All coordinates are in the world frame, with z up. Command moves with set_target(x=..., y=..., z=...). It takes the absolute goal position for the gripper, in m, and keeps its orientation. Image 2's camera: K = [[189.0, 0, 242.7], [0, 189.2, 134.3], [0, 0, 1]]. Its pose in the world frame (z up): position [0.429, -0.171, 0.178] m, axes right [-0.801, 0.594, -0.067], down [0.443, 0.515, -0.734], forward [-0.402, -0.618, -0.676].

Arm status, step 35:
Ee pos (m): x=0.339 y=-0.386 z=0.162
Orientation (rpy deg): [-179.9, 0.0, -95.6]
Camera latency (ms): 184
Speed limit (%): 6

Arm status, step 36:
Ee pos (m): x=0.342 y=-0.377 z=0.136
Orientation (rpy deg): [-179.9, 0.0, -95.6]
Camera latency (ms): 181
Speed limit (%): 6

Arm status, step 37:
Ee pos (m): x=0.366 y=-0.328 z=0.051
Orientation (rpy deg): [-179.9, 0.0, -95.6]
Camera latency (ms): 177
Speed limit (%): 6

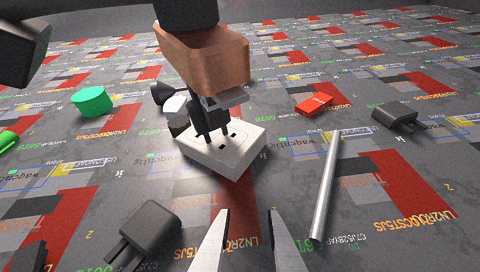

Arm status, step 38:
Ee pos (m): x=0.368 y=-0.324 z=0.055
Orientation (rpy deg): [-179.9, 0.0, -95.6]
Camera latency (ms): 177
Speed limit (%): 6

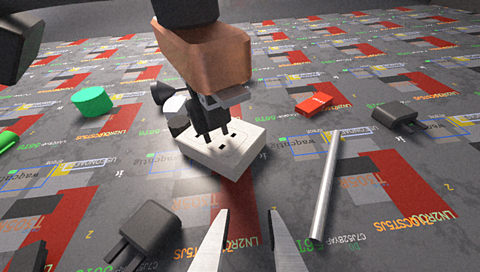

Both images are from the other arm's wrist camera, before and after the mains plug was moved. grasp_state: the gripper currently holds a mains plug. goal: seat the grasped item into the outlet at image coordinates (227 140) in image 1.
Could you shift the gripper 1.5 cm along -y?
set_target(x=0.368, y=-0.339, z=0.055)
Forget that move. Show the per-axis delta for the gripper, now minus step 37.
x=0.002 y=0.004 z=0.004
